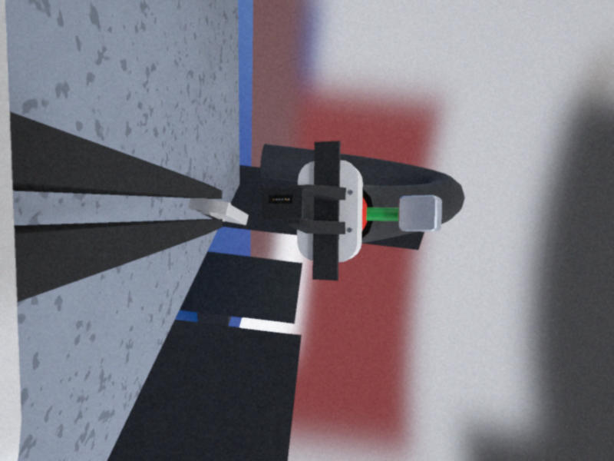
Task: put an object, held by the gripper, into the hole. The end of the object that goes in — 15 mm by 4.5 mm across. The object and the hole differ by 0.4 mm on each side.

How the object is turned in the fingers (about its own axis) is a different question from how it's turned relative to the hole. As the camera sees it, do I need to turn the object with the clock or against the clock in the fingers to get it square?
against
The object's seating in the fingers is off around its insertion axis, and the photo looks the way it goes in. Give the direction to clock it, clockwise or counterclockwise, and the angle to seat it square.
counterclockwise, 9.3°
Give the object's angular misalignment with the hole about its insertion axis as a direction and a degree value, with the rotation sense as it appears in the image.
clockwise 9.0 deg
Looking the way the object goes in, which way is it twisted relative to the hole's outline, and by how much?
Clockwise, 9.0°
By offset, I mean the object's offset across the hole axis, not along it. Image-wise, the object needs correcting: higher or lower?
Higher
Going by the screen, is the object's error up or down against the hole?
The error is down on the screen.
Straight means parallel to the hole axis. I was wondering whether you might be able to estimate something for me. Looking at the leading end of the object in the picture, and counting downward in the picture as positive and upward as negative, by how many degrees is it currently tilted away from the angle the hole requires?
+10.5°
